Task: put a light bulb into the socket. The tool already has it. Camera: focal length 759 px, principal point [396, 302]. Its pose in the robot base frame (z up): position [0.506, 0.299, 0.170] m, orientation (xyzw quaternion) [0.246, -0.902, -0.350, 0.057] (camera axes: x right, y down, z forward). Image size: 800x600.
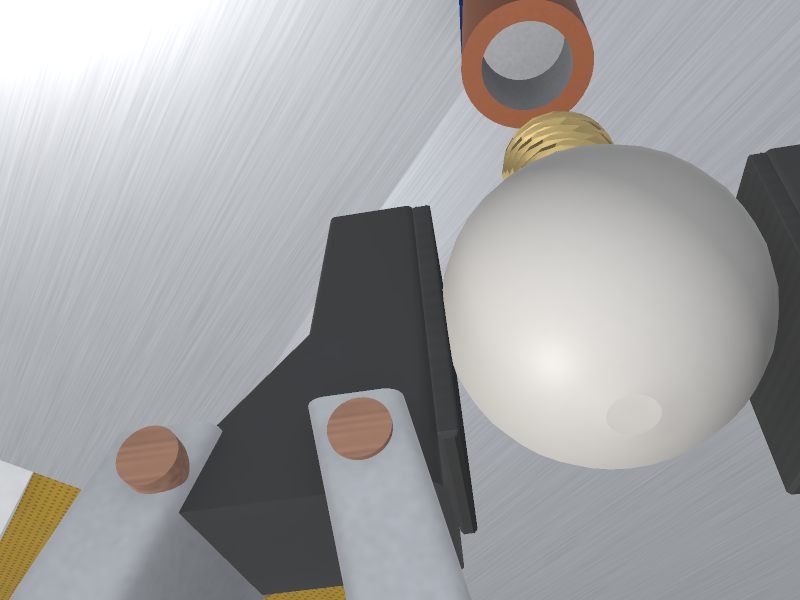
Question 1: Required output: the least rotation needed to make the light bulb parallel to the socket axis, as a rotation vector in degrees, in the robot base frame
[-3, 0, 0]
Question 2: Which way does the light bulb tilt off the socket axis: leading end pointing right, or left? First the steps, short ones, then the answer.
Leading end at [557, 162]
30 mm back along its center line: [598, 299]
If it were straight, that would be at [587, 309]
The difference has a component of 12.9 px right
At about 11.23 px/mm, that's 12.9 / 11.23 = 1.1 mm
Its back end leans asin(1.1 / 30) = 2° that way, so its leading end points left
=> left
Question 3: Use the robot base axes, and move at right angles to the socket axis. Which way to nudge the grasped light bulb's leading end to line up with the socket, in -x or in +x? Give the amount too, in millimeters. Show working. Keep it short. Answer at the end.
Move right ≈ -1.7 mm, along [-0.70, -0.71, -0.01]
Move away from the camera ≈ 1.0 mm, along [-0.71, 0.70, 0.08]
x: -1.7 × -0.7 + 1.0 × -0.71 = 0.5 mm
=> +x, 0.5 mm
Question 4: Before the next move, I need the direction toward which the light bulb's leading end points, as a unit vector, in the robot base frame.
[-0.04, 0.11, -0.99]
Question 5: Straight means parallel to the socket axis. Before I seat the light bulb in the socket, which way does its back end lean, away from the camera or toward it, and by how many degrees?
Toward the camera, by 2 degrees.
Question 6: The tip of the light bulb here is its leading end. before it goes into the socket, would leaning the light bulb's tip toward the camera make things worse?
no
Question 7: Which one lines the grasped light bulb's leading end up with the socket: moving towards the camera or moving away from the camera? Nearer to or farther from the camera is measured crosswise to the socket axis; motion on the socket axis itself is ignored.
away
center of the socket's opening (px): [526, 67]
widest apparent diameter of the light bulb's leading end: 112 px
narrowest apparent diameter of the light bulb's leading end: 98 px
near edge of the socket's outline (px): [518, 22]
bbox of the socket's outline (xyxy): [481, 21, 572, 109]
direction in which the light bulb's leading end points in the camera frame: [0.05, -0.57, 0.82]
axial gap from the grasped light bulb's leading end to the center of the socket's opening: 37.4 mm
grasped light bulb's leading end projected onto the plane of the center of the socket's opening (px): [536, 58]
